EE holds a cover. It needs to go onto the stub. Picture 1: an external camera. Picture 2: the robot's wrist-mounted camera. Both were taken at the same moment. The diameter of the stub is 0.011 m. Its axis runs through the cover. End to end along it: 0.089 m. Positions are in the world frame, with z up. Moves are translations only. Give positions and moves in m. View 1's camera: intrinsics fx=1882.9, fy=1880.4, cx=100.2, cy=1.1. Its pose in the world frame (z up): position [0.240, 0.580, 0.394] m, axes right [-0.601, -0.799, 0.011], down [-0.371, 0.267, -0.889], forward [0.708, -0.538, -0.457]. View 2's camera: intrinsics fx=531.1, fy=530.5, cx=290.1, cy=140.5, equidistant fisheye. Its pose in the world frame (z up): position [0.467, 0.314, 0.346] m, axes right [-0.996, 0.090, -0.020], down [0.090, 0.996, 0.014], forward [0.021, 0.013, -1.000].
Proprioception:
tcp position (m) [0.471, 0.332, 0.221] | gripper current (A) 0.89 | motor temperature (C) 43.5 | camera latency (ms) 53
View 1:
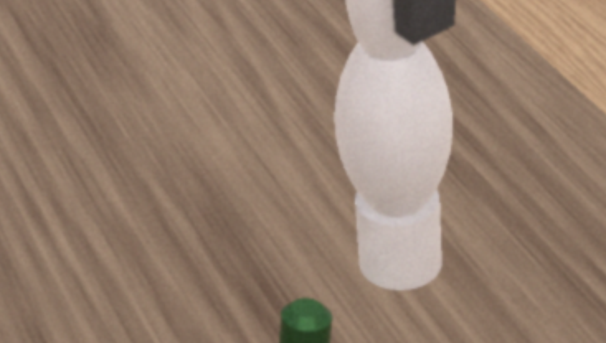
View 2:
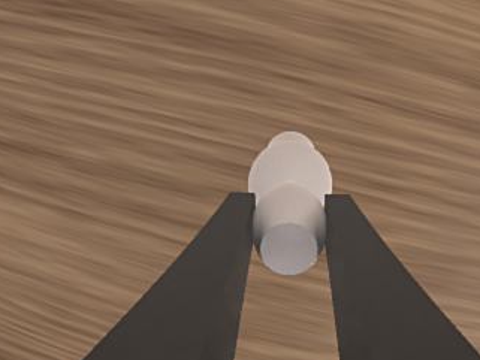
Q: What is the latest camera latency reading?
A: 53 ms

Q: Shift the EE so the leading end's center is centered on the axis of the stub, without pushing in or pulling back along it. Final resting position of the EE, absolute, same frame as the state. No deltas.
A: [0.473, 0.358, 0.221]
